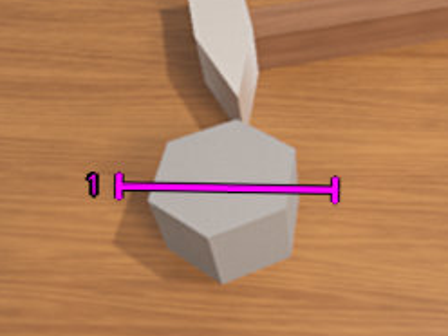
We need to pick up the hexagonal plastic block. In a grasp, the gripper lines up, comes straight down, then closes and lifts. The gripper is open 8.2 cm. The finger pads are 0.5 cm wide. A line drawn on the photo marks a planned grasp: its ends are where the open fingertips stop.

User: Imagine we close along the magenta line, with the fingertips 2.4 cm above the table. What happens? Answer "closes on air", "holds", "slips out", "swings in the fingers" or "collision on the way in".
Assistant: holds
